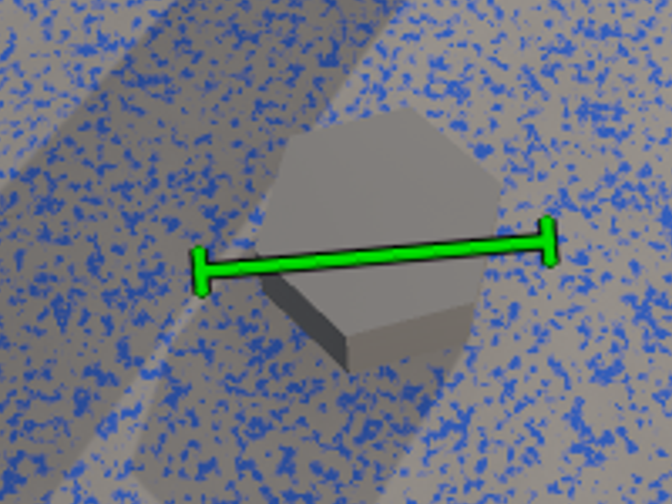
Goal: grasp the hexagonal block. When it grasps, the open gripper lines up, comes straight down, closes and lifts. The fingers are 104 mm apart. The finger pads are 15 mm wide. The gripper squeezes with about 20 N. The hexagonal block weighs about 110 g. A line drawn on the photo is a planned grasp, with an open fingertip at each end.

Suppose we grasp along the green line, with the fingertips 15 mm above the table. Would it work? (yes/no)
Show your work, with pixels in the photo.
Open fingertips: (200, 271) and (548, 241)
Way in: clear.
The fingers overlap it by 19 mm from their tips.
Width at the pads: 71 mm
Once gripped, the pads press on it about 10° from head-on.
Weight: about 110 g
Center of mass: (379, 239), 5 mm horizontally from the middle of where it's gripped
The pads can hold that.
Answer: yes
